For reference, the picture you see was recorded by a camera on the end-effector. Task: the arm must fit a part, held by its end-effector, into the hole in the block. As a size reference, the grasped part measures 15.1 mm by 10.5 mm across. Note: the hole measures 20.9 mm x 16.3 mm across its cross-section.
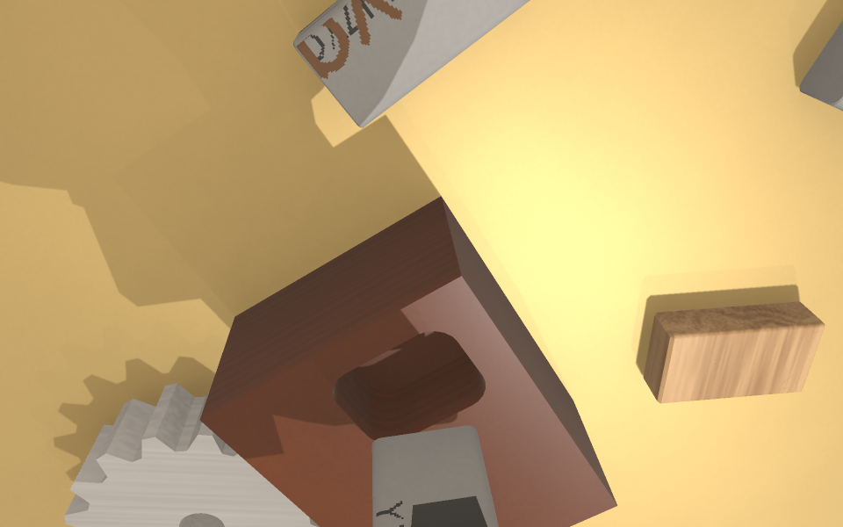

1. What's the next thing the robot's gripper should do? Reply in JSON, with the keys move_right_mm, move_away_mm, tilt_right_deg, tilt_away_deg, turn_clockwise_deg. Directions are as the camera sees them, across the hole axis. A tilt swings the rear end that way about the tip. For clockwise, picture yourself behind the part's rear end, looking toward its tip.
{"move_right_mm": -1.6, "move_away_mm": -6.5, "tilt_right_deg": 0, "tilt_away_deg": 2, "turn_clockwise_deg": -25}

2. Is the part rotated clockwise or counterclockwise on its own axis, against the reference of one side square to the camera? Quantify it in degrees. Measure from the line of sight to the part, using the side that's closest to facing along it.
1° counterclockwise
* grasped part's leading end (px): [427, 457]
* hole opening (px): [410, 390]
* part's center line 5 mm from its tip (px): [430, 484]
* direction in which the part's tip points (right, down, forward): [-0.08, -0.46, 0.88]
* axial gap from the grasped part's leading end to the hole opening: 7.4 mm
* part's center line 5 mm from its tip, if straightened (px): [430, 485]
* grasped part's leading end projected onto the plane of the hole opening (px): [423, 420]
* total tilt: 2°
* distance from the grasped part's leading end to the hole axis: 6.7 mm
